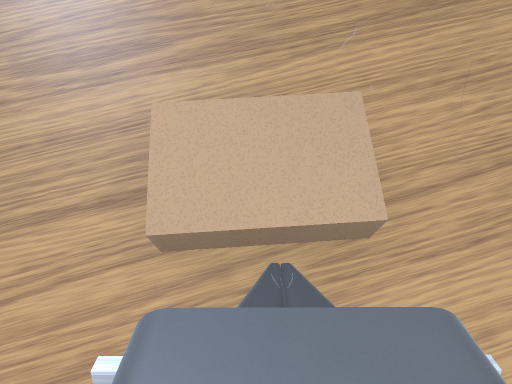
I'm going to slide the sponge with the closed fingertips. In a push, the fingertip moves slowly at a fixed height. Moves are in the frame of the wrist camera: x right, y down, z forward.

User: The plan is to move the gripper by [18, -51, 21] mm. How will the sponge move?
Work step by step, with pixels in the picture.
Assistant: The push goes from [280, 267] to [316, 147].
In the picture, it goes mostly up.
The center of mass is at [261, 171].
The push's line passes right of the center of mass.
Pushing up, right of the center of mass, turns it counterclockwise.
Answer: It slides, and turns counterclockwise by about 35° (seen from above).

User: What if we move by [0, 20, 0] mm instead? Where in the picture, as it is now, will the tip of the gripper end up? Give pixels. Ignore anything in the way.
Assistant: [280, 317]
